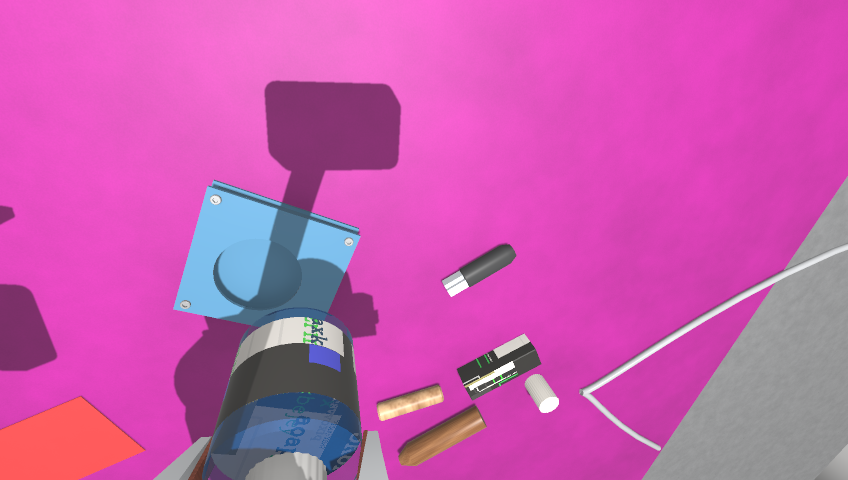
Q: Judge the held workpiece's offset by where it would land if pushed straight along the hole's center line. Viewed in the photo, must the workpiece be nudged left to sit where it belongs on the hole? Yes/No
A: Yes
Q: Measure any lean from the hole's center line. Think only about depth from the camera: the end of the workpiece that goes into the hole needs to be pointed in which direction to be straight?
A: Away from the camera
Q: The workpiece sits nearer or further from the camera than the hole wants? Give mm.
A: Nearer, 11 mm.
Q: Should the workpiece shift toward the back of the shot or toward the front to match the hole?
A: Toward the back
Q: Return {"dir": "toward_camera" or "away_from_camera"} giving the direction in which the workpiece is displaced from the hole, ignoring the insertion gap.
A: {"dir": "toward_camera"}
